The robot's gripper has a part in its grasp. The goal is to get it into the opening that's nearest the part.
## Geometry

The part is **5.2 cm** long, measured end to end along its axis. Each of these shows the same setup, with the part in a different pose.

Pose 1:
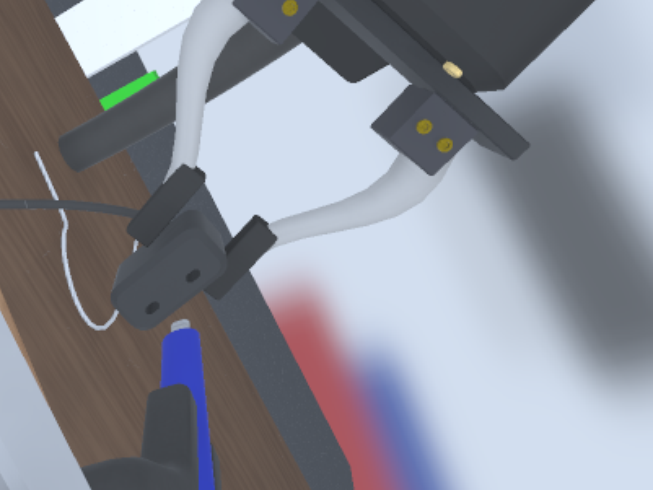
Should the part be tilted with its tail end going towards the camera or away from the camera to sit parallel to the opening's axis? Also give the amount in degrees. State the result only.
1° away
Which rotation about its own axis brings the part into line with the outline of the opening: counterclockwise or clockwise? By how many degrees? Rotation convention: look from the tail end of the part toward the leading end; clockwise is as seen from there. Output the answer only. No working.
22° counterclockwise
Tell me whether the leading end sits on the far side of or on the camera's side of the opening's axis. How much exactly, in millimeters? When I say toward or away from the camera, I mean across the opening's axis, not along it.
1 mm to the camera's side
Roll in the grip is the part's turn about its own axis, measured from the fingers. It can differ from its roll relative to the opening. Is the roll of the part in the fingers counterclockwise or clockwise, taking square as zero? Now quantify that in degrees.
1° clockwise
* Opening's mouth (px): (193, 275)

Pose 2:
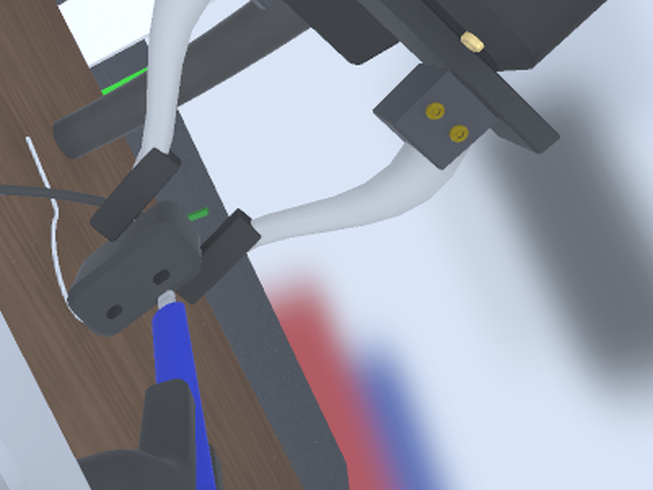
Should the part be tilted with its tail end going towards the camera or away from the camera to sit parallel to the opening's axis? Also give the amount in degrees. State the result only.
7° towards
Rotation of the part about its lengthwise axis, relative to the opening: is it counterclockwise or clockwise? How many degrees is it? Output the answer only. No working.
1° counterclockwise
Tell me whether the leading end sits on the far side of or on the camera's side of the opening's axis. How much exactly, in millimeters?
0 mm
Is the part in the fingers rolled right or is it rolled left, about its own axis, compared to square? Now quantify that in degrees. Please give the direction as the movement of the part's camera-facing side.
21° left
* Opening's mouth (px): (161, 277)

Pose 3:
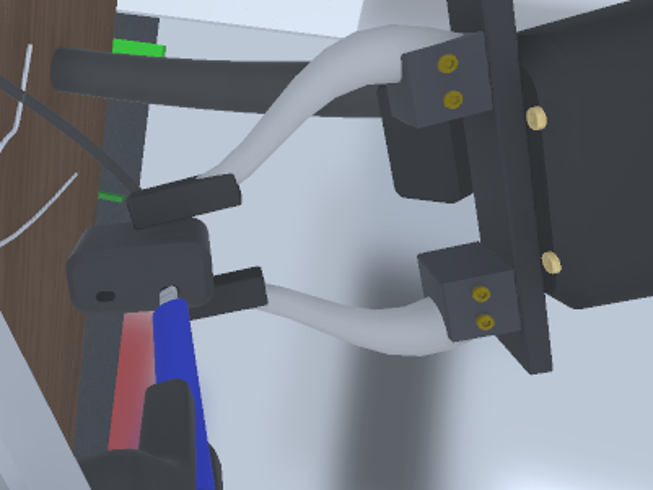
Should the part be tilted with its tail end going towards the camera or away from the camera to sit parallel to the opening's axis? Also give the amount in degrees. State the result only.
9° towards
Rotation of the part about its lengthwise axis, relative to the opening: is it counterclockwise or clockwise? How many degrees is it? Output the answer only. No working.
27° counterclockwise
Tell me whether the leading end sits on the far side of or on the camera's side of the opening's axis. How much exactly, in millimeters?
3 mm to the camera's side
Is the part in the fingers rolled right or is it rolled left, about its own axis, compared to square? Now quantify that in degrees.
13° left
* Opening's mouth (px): (169, 291)
